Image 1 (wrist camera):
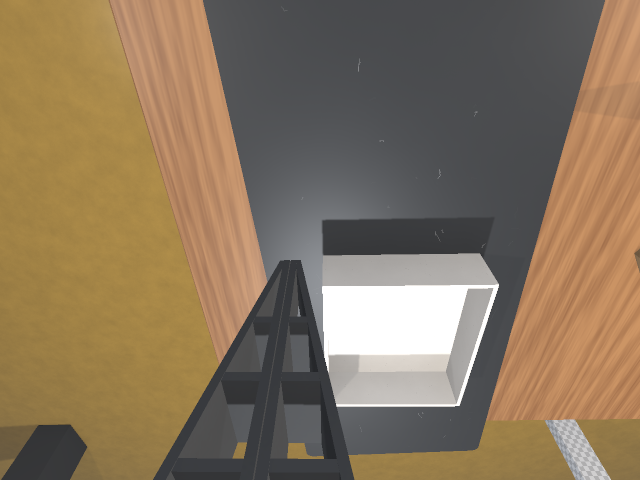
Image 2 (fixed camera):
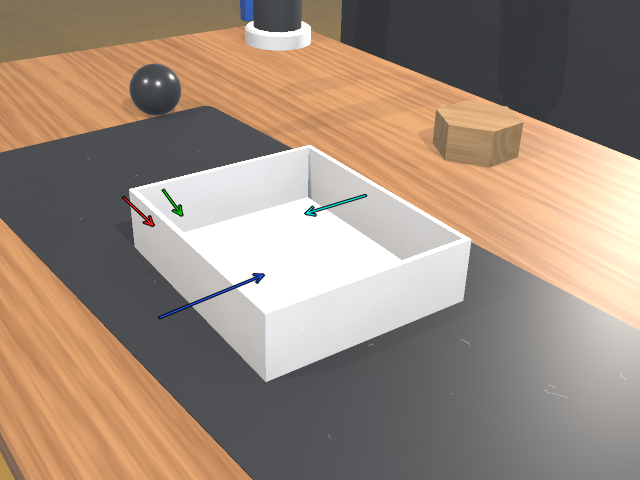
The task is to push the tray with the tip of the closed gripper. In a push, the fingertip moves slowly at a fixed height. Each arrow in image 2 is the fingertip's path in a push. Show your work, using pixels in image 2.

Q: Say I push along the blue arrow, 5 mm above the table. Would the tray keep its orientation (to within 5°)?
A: Center of mass: [291, 254]
Path: [159, 317] to [262, 275]
Looking along the push, its line passes 3 mm left of the center of mass.
That leaves almost no lever to turn it.
Answer: Yes
